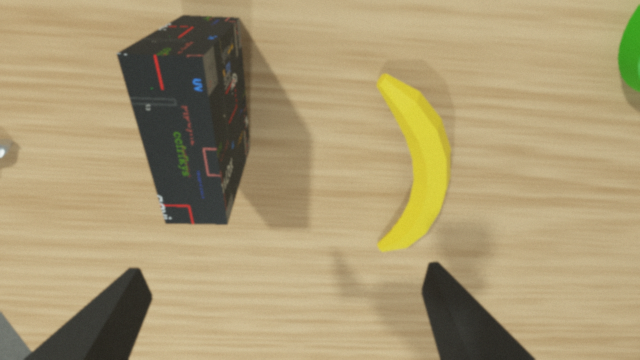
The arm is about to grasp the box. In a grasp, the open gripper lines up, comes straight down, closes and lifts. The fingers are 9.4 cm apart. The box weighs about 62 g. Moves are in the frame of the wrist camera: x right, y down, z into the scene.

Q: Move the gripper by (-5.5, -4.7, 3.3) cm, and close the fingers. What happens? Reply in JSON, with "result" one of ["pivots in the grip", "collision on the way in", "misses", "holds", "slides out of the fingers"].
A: {"result": "misses"}

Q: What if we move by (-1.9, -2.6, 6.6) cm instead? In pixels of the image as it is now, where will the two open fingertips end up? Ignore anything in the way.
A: (174, 195) and (351, 192)

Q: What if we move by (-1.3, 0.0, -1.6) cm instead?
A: (73, 298) and (396, 291)

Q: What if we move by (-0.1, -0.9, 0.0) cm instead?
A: (142, 255) and (420, 250)

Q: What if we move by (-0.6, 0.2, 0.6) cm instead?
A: (137, 282) and (402, 277)

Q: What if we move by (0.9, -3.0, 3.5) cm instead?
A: (207, 190) and (420, 187)

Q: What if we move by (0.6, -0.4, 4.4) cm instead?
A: (206, 245) and (407, 242)

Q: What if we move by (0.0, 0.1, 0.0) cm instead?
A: (146, 285) and (424, 280)
